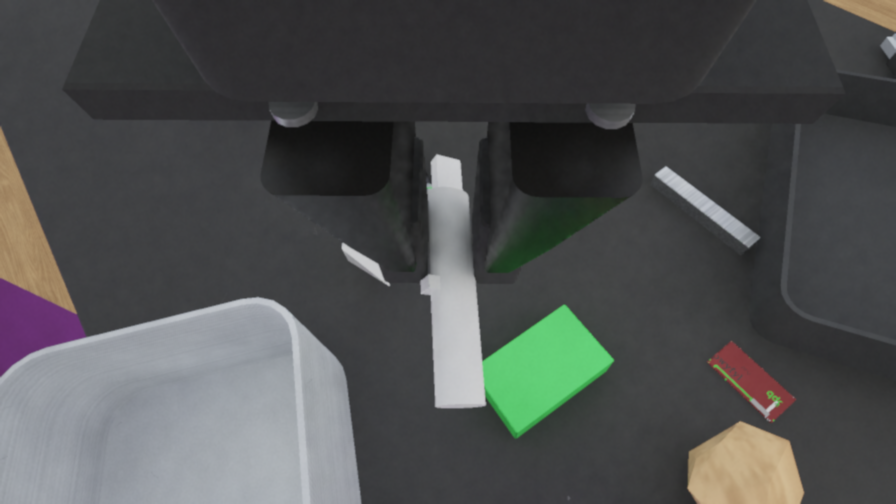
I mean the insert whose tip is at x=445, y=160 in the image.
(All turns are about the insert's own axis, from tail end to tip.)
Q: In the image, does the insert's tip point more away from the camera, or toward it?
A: Away

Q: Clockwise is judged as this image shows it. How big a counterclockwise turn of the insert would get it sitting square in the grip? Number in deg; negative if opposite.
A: 27.2
